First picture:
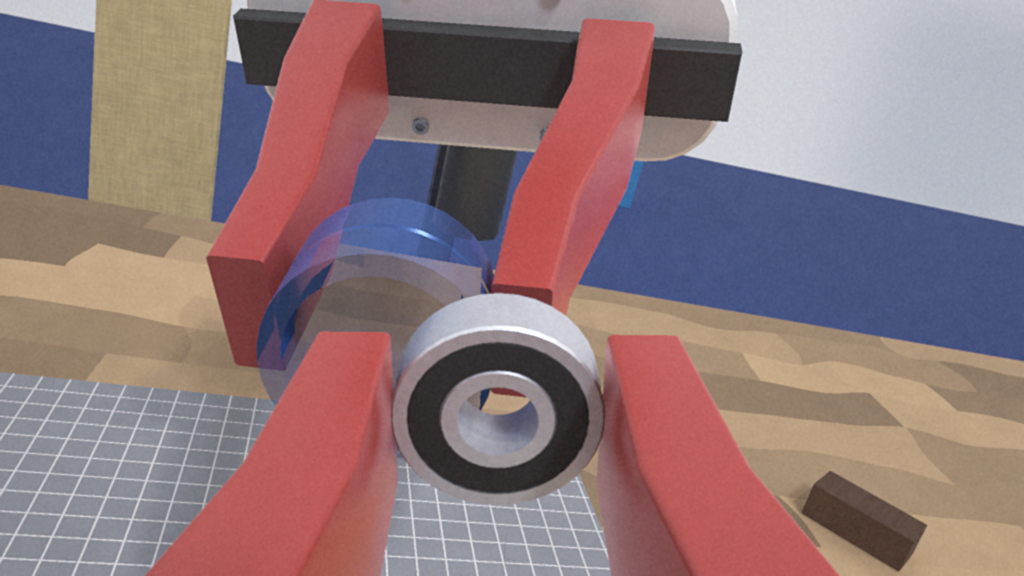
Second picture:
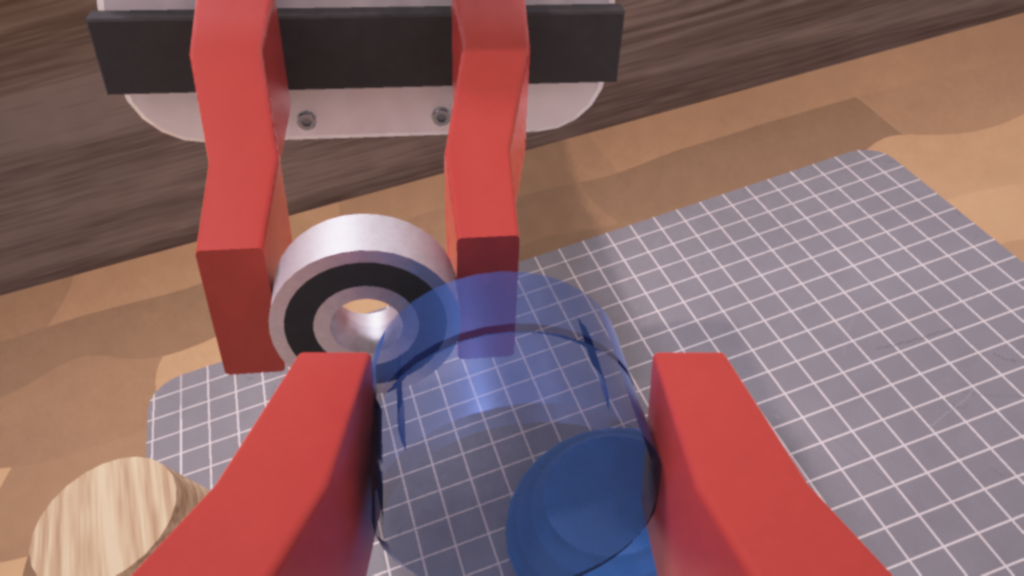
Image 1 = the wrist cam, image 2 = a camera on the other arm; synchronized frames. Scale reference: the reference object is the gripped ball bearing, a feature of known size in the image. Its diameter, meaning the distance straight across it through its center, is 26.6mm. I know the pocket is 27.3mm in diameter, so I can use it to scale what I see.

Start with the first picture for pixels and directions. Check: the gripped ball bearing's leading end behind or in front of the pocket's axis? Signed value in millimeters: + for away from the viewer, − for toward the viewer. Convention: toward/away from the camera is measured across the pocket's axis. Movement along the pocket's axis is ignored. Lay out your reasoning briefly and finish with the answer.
The first picture: leading end at (498, 383), pocket at (376, 363)
The second picture: leading end at (366, 327), pocket at (496, 370)
Let g be the gap along the axis, d the offset away from the first picture's camera, and s the offset to the right in the first picture
s ≈ 17.0 mm
In the first picture it looks -1.4 mm out along the axis: 0.53 g + 0.84 d - 0.11 s = -1.4
In the second picture it looks 9.1 mm out along the axis: 0.7 g - 0.71 d = 9.1
Solving: g = 8.3 mm, d = -4.7 mm
So: -4.7
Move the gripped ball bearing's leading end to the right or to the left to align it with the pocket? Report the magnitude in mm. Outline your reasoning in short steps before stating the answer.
Leading end at (498, 383), pocket at (376, 363)
Gap along the axis ≈ 8.4 mm
Pushed straight in, it lands at (498, 351)
Its miss has a component of 119.5 px to the right
Scale that way ≈ 7.03 px/mm
Offset = 119.5 / 7.03 = 17.0 mm
So: 17.0 mm left
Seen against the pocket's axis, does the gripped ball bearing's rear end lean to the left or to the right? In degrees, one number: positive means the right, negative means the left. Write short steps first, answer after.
Leading end at (498, 383)
10 mm back along its center line: (497, 426)
If it were straight, that would be at (497, 426)
The difference has a component of 0.0 px to the right
At about 8.16 px/mm, that's 0.0 / 8.16 = 0.0 mm
Its rear end leans asin(0.0 / 10) = 0° that way
So: 0
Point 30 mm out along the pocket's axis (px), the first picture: (338, 502)
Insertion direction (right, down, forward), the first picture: [-0.01, -0.43, 0.90]
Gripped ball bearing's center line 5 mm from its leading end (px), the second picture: (366, 304)
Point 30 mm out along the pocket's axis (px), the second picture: (475, 244)
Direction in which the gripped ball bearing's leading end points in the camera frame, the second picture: [0.13, 0.62, -0.78]
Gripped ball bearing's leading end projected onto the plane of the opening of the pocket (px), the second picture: (366, 368)
